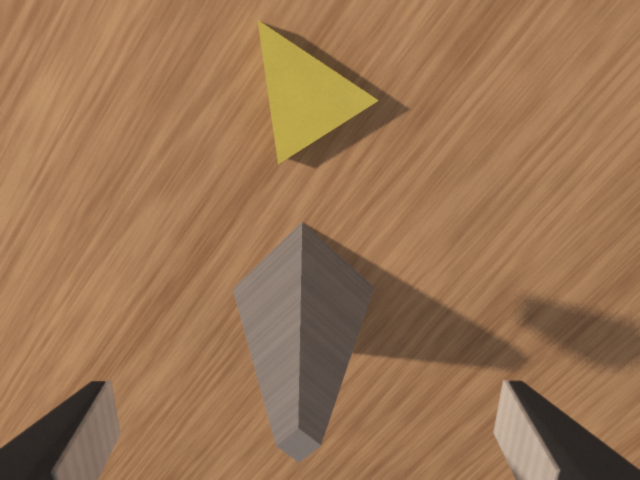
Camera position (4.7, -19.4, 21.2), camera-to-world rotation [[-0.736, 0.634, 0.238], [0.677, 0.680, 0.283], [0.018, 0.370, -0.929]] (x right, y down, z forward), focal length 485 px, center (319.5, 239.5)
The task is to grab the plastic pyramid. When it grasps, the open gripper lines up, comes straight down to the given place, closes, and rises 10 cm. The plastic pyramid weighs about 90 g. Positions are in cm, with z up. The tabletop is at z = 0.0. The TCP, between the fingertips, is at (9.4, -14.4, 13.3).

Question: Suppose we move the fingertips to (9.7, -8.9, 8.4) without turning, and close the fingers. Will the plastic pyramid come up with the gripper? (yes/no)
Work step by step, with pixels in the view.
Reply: Open fingertips: (297, 408) and (531, 407)
Their height above the table: 8.4 cm
Way in: a finger hits the plastic pyramid at (293, 458).
Answer: no

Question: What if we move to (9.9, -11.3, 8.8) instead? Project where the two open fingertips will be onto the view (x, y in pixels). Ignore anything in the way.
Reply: (240, 374) and (490, 374)

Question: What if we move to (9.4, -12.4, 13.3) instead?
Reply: (191, 462) and (551, 460)

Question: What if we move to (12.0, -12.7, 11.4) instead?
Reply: (130, 448) and (426, 447)

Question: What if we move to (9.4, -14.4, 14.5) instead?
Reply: (91, 453) and (521, 452)

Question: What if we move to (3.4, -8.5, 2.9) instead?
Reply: (419, 234) and (608, 235)

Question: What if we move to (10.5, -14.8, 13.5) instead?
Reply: (61, 432) and (444, 431)

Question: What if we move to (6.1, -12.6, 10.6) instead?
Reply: (295, 302) and (605, 302)

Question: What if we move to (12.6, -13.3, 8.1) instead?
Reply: (140, 372) and (380, 372)
